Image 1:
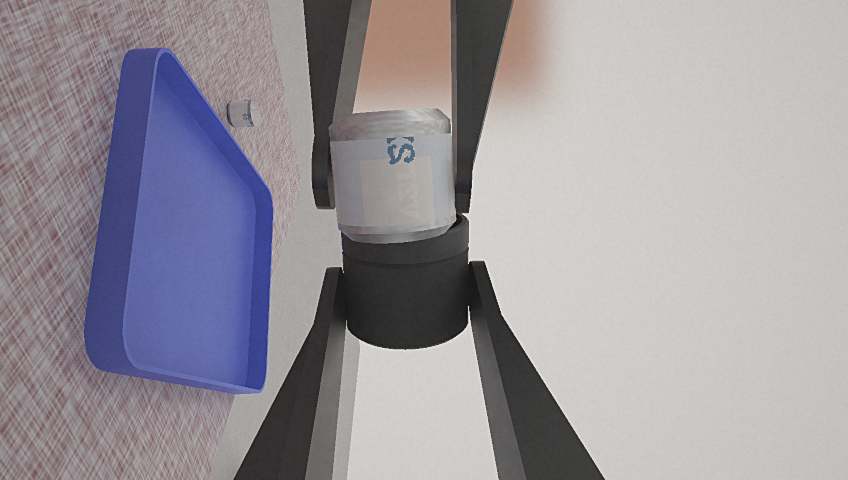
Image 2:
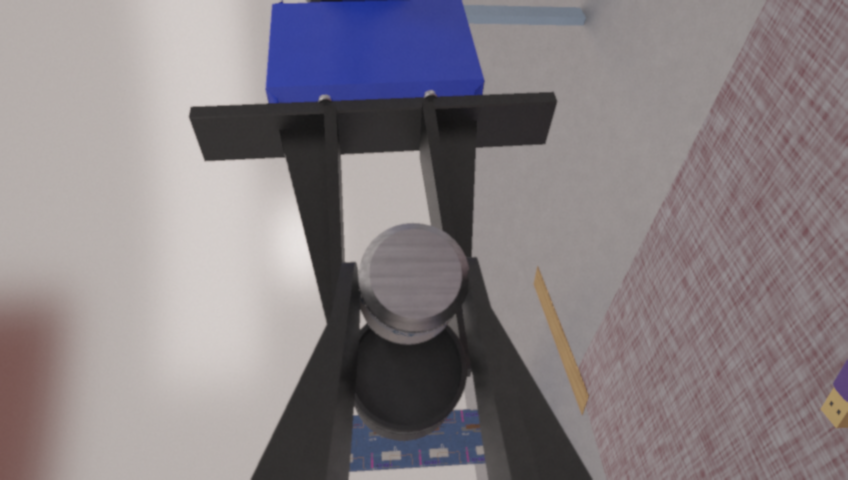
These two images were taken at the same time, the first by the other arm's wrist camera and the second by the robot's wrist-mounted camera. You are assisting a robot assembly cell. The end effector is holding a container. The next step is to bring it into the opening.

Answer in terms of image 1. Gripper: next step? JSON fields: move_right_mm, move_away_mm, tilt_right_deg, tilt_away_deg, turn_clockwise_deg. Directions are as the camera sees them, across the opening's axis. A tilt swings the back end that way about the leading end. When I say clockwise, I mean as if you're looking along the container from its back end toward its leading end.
{"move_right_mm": 1.4, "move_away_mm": 15.5, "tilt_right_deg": 3, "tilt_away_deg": -6, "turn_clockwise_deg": 0}
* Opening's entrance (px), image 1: (404, 219)
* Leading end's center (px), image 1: (398, 233)
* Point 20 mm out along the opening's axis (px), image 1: (402, 124)
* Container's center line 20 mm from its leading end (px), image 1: (389, 124)
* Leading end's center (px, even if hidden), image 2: (406, 297)
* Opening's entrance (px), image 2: (406, 367)
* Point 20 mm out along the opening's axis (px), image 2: (409, 346)
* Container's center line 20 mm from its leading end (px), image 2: (414, 275)
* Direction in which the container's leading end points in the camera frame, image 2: [-0.11, 0.32, 0.94]
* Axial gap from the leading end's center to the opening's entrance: 0.1 cm
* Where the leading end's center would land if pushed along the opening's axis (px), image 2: (406, 299)
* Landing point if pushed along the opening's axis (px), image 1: (398, 240)
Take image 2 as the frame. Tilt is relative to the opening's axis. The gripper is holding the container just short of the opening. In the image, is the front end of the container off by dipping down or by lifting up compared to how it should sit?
up
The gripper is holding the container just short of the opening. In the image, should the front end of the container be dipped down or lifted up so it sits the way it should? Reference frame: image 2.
down
